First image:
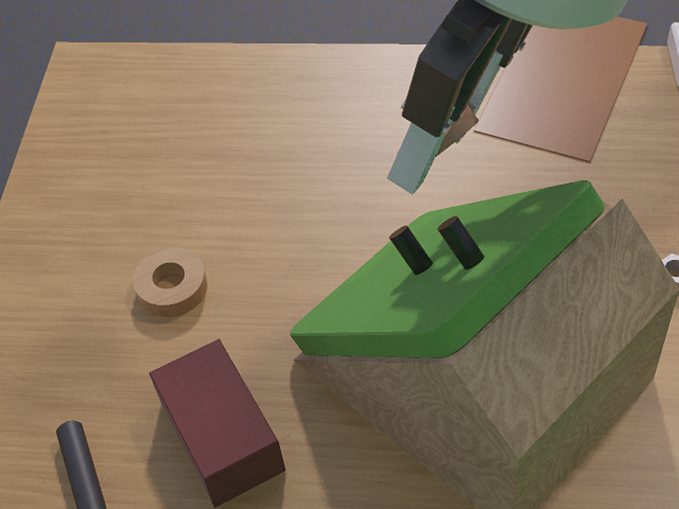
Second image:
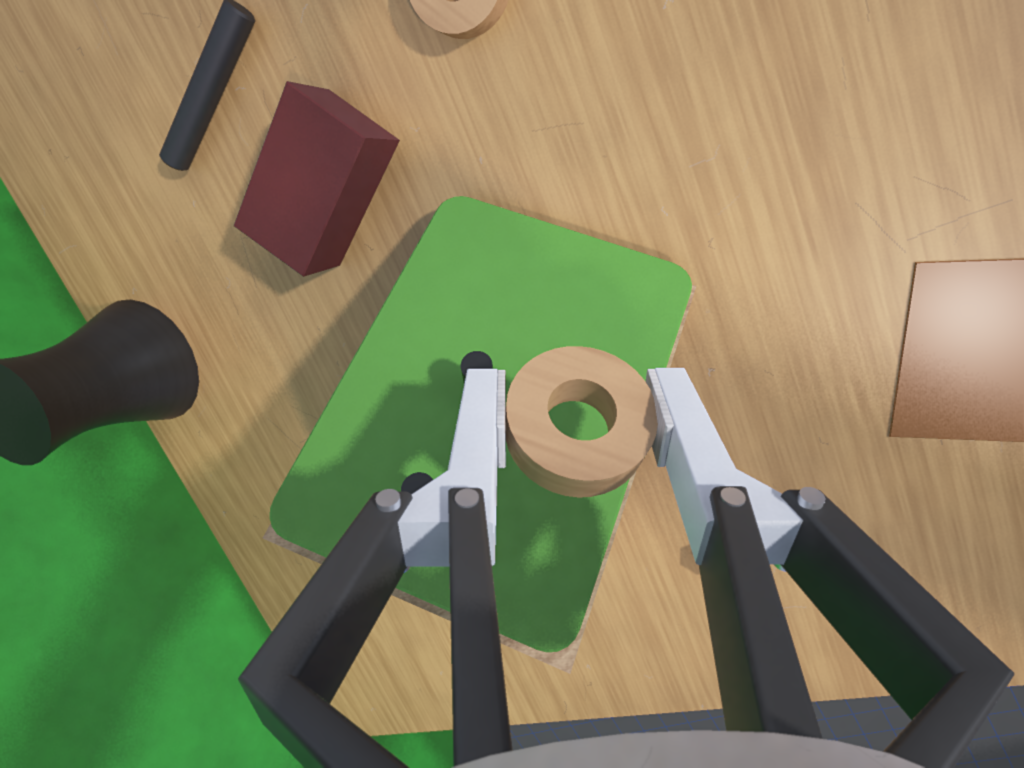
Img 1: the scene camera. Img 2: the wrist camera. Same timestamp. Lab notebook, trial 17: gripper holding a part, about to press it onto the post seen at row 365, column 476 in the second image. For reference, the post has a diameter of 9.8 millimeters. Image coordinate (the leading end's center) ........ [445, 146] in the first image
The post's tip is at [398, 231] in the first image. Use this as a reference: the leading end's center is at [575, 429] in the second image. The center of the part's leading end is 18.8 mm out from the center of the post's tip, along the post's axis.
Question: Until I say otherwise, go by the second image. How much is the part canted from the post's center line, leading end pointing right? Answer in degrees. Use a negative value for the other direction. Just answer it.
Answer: -3

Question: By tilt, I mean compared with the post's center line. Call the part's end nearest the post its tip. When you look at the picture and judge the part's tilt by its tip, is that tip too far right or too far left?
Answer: The tip is too far left.

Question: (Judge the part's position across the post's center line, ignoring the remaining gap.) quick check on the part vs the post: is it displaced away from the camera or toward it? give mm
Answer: toward the camera, 26.0 mm

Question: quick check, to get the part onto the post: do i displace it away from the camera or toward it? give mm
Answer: away from the camera, 26.0 mm

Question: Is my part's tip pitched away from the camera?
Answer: No.
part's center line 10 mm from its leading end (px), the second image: [581, 411]
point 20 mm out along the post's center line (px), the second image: [472, 334]
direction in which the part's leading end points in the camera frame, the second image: [-0.06, 0.52, 0.85]
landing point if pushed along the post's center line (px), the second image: [569, 450]
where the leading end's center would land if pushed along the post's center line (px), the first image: [469, 181]
